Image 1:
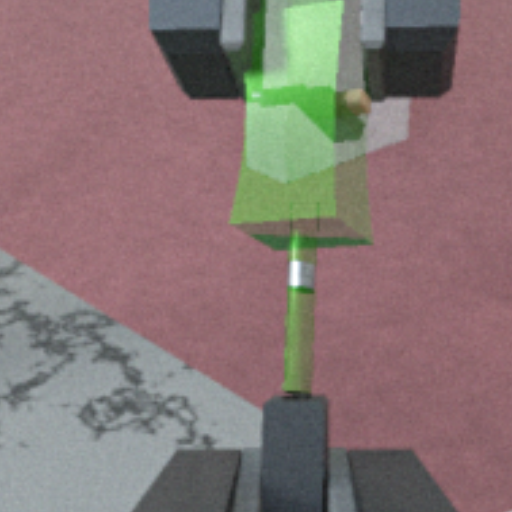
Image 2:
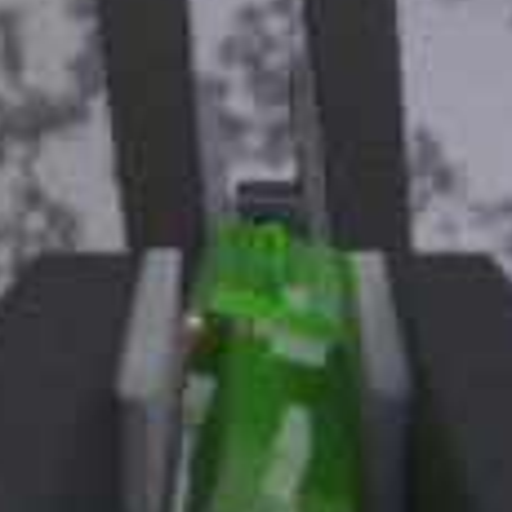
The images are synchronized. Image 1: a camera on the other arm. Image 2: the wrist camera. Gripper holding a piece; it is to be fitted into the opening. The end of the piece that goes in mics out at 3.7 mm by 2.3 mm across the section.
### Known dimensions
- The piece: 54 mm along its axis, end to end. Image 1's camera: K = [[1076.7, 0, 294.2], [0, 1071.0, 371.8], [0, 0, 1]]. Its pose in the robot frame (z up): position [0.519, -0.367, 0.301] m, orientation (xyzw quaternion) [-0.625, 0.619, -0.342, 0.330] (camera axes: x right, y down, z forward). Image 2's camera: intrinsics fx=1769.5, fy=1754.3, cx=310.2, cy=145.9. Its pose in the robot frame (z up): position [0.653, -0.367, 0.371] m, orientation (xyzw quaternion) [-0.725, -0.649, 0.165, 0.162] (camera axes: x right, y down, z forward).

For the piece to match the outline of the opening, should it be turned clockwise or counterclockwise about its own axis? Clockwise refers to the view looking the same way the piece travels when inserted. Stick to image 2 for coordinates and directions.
counterclockwise
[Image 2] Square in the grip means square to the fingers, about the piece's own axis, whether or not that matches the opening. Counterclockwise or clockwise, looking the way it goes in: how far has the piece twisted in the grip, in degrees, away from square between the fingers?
clockwise, 17 degrees
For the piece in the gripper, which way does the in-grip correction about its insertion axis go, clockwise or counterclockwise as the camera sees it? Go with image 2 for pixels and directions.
counterclockwise
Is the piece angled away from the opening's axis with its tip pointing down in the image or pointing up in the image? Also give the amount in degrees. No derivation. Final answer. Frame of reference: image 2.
up, 12 degrees
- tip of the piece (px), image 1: (297, 393)
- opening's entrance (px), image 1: (297, 397)
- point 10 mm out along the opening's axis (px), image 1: (298, 286)
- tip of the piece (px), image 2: (267, 242)
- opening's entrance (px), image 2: (267, 242)
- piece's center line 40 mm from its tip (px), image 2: (263, 452)
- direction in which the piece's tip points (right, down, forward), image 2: [-0.02, -0.24, 0.97]
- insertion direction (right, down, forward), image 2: [-0.02, -0.04, 1.00]
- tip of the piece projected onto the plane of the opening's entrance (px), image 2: (267, 241)
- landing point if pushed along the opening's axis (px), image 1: (297, 397)
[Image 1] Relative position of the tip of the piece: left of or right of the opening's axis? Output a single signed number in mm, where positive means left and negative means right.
0
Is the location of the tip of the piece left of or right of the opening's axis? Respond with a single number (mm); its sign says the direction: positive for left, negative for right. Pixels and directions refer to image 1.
0
